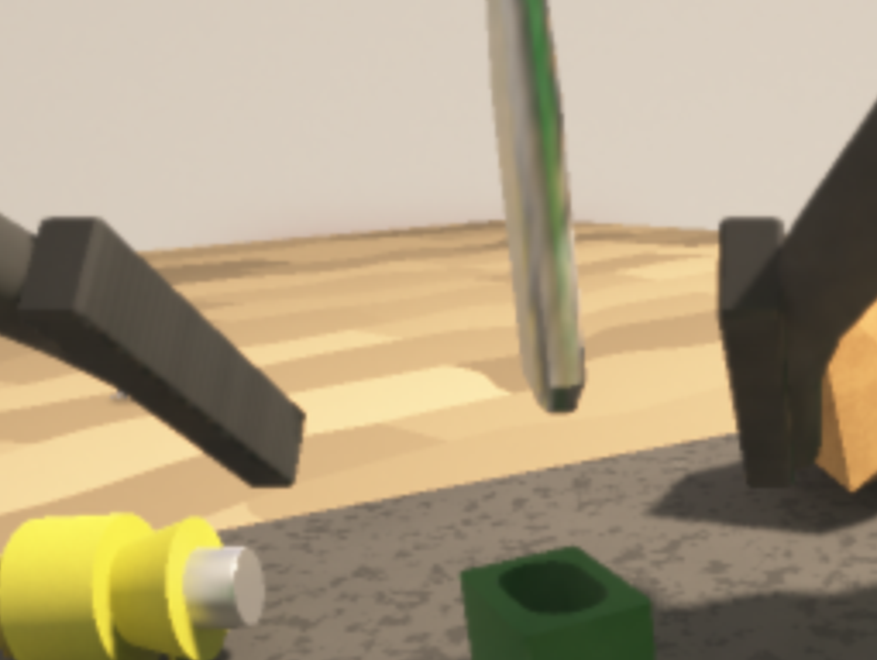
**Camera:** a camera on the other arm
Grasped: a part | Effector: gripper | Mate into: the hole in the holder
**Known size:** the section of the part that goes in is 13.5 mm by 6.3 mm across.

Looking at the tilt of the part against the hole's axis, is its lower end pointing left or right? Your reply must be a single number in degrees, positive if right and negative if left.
0
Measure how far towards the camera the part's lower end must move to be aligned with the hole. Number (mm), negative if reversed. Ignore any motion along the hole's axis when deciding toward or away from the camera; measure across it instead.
+10.4
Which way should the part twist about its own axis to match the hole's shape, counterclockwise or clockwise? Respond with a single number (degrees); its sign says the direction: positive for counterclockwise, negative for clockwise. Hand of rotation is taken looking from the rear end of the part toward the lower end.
+9
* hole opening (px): [552, 586]
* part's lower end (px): [556, 406]
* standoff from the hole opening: 20.2 mm
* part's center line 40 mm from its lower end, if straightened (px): [522, 60]
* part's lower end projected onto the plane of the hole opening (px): [571, 554]
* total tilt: 0 degrees
